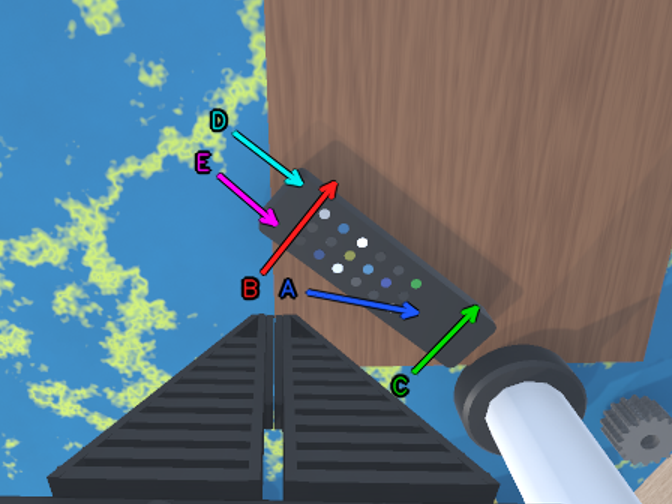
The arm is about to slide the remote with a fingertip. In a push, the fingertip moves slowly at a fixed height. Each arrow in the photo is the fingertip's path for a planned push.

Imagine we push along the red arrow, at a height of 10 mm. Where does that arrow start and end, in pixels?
From (263, 272) to (334, 183)

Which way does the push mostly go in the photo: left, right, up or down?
up

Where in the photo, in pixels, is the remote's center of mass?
(378, 271)

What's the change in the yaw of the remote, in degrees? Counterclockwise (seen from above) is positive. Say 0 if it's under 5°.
-32
